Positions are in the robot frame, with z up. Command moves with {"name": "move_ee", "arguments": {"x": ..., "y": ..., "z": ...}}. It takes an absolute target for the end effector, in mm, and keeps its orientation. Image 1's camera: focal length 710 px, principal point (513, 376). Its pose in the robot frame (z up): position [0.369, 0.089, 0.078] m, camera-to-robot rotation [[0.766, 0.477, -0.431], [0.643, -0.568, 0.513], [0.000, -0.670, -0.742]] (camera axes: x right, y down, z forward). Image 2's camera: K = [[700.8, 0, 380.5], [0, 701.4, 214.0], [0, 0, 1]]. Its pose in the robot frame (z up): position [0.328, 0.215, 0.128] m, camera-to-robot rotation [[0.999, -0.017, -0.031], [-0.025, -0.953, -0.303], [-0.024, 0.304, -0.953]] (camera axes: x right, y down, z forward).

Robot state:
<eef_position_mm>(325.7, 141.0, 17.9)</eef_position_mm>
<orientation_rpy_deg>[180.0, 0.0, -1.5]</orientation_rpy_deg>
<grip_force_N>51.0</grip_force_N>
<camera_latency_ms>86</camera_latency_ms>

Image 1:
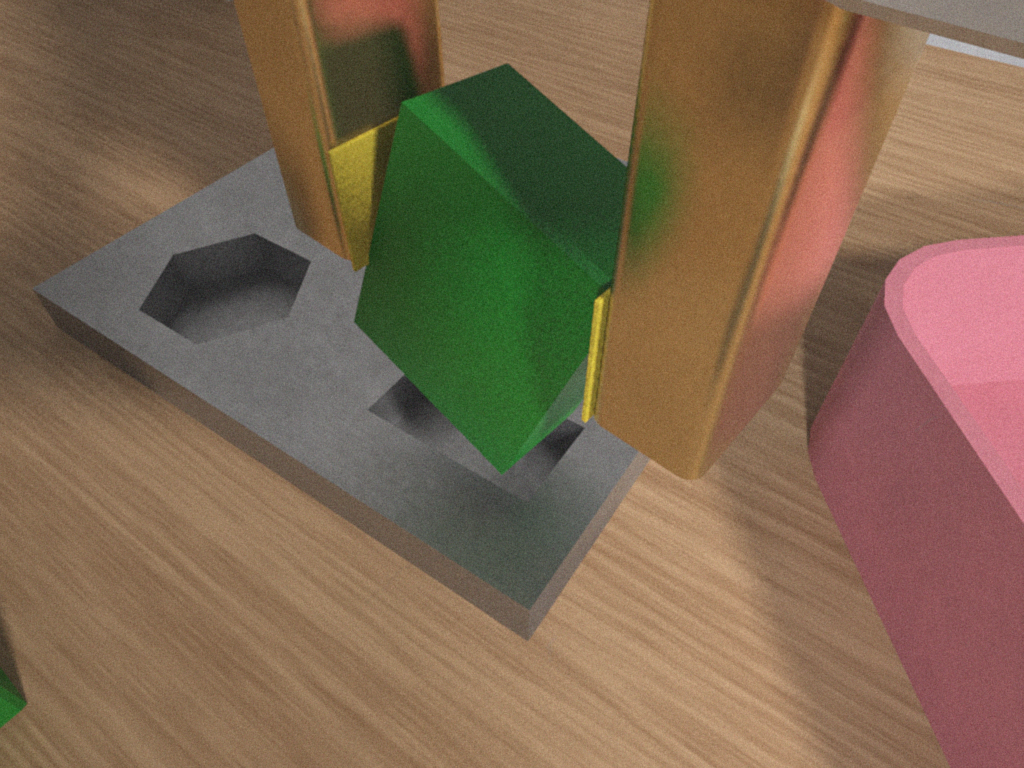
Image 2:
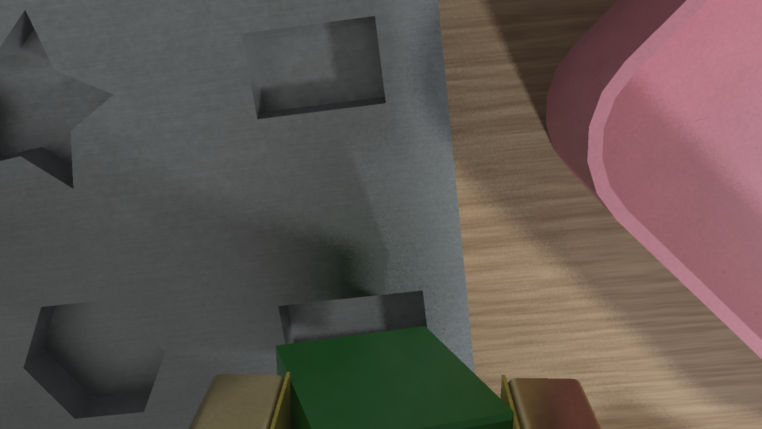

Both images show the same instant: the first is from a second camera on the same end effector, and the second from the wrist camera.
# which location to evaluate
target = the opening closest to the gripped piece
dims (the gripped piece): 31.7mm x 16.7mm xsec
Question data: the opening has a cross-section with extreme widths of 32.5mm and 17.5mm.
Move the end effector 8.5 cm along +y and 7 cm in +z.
{"name": "move_ee", "arguments": {"x": 325.7, "y": 226.0, "z": 87.9}}

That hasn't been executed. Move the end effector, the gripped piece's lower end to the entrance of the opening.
{"name": "move_ee", "arguments": {"x": 325.5, "y": 142.9, "z": 4.3}}
